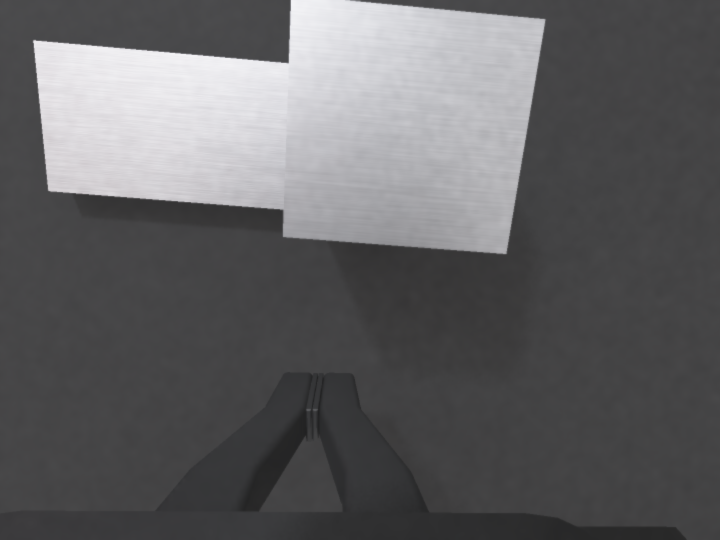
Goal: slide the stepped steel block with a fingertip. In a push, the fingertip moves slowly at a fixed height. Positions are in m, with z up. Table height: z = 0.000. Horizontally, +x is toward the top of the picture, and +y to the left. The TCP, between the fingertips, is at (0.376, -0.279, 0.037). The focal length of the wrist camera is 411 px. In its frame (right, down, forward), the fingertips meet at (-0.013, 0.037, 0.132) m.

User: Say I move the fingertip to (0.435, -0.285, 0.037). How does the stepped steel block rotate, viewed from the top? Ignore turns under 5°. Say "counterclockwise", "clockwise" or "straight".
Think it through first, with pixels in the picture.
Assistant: The push goes from (318, 386) to (332, 200).
In the picture, it goes mostly up.
The center of mass is at (336, 140).
The push's line passes through the center of mass.
Pushing up, through the center of mass, slides it with almost no turn.
Answer: straight

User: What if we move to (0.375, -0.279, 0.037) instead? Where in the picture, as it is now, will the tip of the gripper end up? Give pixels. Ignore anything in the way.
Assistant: (318, 389)

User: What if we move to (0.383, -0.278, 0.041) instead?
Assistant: (311, 373)

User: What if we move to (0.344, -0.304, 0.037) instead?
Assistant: (392, 471)

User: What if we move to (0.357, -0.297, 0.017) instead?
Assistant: (371, 403)

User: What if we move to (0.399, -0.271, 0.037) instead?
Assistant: (289, 320)

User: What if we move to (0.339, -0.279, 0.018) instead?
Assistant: (325, 448)

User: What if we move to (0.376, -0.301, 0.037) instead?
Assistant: (385, 386)
